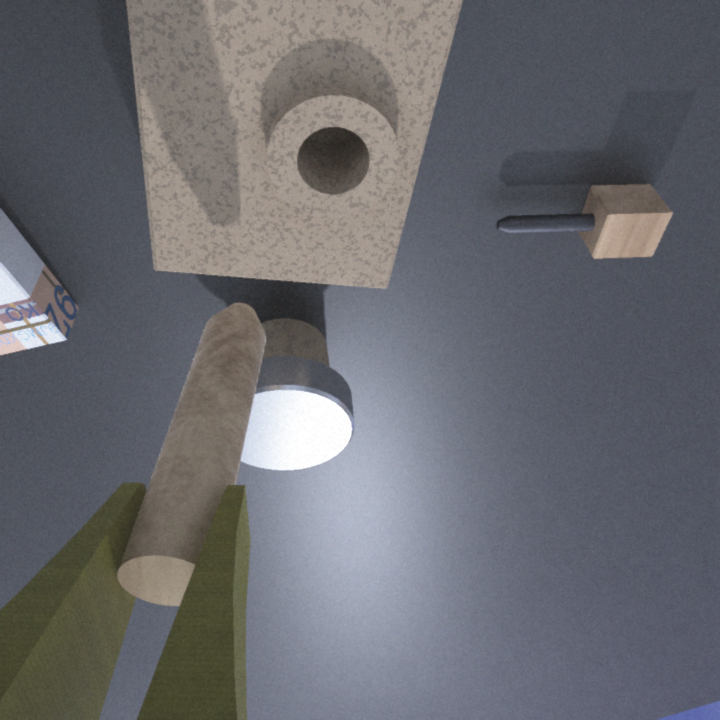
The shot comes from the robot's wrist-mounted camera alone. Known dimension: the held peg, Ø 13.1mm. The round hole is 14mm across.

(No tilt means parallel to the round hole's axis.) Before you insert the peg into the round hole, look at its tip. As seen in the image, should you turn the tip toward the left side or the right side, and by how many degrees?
The left side, 5.7 degrees
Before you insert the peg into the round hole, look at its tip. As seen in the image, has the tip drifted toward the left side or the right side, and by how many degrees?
The right side, 5.7 degrees
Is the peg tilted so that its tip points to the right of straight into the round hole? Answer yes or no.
yes
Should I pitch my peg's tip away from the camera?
No.
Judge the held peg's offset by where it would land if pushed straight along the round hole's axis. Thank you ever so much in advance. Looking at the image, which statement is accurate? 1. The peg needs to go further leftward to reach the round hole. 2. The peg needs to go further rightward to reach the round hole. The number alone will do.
2
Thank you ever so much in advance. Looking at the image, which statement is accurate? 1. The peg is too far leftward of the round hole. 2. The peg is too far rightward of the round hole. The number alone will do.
1
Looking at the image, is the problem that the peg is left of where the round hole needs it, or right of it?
It's left of it.
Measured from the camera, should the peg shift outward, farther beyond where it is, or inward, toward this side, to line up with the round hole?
Inward
